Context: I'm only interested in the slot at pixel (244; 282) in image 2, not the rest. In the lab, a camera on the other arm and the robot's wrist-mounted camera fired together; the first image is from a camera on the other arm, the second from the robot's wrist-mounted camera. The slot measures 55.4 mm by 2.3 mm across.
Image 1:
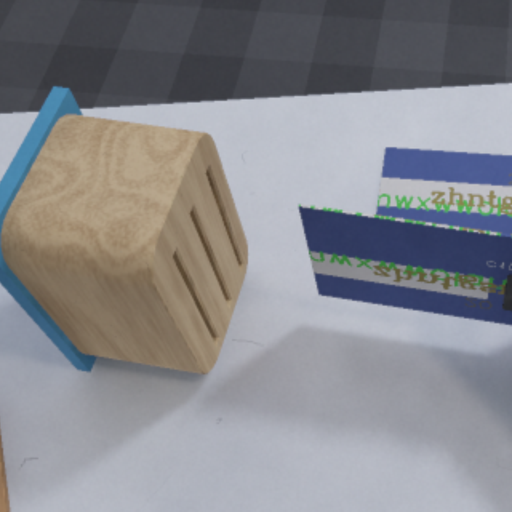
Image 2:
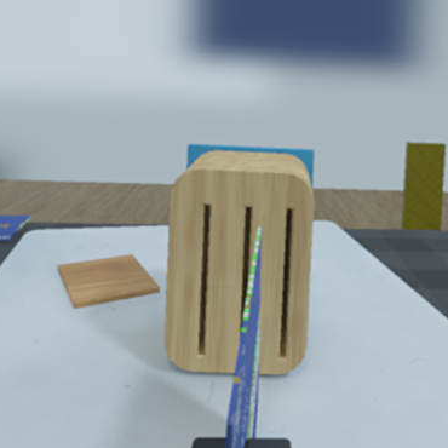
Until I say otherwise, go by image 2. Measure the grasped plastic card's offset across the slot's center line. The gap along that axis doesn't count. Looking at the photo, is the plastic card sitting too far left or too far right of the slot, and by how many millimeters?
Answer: Too far right, 6 mm
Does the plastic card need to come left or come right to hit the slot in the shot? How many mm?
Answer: Left, 6 mm
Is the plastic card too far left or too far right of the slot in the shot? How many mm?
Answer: Right, 6 mm
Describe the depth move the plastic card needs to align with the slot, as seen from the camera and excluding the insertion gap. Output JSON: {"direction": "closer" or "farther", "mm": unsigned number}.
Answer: {"direction": "farther", "mm": 4}
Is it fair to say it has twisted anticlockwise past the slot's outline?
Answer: Yes
